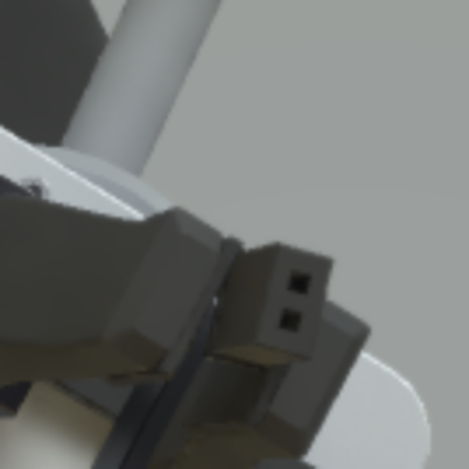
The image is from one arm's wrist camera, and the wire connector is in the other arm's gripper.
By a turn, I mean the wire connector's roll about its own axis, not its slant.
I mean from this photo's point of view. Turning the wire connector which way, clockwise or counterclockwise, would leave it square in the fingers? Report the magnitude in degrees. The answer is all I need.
16° clockwise
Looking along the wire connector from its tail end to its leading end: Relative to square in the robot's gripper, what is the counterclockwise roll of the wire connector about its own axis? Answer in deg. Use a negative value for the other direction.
-16
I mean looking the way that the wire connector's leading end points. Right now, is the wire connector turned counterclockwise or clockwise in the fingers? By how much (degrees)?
16° clockwise
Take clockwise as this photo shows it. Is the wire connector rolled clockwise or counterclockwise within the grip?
counterclockwise
